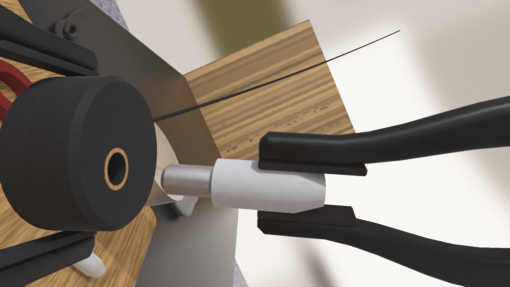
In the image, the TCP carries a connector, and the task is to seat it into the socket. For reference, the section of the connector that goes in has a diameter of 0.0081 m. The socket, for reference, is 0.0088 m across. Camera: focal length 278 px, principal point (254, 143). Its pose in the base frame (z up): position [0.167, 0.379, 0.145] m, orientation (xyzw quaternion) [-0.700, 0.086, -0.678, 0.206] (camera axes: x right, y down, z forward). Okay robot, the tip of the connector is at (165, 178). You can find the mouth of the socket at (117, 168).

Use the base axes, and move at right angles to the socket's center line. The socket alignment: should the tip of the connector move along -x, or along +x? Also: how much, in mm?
2 mm -x

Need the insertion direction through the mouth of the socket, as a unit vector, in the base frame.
[0.00, 0.41, -0.91]

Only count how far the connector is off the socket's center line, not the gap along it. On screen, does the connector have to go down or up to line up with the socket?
Up

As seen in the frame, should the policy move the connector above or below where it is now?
Above

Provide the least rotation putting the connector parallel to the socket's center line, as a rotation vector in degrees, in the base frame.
[-4, 1, 0]

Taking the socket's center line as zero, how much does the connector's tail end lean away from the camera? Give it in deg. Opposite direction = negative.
-1

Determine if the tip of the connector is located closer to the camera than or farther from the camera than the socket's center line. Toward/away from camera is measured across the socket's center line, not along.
farther

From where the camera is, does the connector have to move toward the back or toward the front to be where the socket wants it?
front

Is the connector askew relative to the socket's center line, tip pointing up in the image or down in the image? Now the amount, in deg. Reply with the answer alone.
4° up

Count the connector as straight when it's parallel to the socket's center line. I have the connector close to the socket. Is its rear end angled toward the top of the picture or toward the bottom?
Bottom
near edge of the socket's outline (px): (107, 168)
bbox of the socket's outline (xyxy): [107, 152, 125, 185]
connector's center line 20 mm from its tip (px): (239, 184)
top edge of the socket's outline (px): (118, 152)
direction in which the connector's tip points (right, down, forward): [-0.99, -0.06, 0.09]
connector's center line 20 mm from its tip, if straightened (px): (240, 178)
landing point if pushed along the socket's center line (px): (121, 178)
